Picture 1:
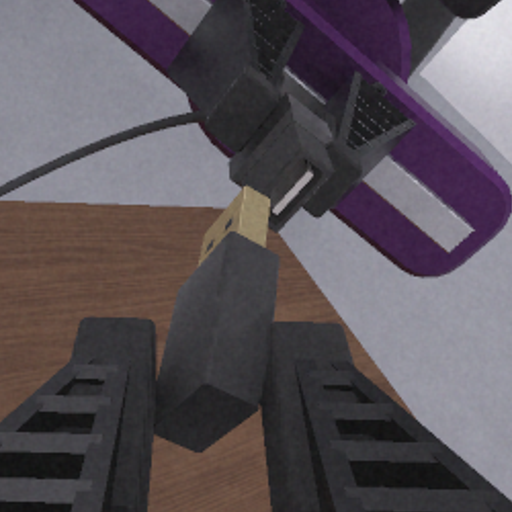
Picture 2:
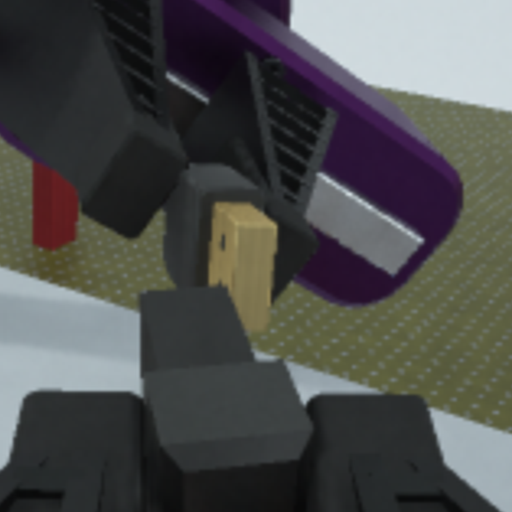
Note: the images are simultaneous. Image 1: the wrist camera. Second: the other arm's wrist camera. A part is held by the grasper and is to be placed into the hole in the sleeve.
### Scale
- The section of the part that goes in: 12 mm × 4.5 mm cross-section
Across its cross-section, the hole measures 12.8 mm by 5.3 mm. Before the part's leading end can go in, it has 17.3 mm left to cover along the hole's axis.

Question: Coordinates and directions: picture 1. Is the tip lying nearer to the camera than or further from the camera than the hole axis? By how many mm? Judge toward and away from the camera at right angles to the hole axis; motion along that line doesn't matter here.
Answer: 6.2 mm nearer
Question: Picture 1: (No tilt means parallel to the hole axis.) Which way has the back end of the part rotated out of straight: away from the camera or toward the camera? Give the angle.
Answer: Away from the camera, 11°
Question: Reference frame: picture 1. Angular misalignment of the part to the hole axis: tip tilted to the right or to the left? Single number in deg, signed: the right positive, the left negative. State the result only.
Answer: 11
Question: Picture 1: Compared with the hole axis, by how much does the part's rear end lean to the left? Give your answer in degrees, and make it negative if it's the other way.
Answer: 11
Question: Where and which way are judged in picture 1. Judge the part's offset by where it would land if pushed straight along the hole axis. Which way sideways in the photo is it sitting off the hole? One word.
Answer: left
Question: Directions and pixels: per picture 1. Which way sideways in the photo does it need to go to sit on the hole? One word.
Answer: right
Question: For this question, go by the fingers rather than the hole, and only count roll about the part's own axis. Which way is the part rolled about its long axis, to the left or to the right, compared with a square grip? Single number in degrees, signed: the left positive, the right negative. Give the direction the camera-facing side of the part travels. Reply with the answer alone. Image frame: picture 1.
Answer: -28
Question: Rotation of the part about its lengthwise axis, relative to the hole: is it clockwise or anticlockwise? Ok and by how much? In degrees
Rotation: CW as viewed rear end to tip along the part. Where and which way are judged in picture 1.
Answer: 6° anticlockwise
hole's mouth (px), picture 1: [288, 192]
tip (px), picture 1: [236, 217]
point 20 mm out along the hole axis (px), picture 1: [303, 250]
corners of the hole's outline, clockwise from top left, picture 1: [302, 156], [325, 173], [276, 226], [253, 210]
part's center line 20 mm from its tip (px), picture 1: [219, 315]
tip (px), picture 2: [252, 279]
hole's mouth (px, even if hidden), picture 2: [182, 357]
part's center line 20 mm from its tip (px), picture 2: [214, 238]
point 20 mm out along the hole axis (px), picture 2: [151, 252]
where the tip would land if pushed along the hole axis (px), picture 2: [293, 370]
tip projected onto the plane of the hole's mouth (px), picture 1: [232, 170]
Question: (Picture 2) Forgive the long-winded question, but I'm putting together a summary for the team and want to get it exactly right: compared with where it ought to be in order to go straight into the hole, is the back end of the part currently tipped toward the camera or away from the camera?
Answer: Away
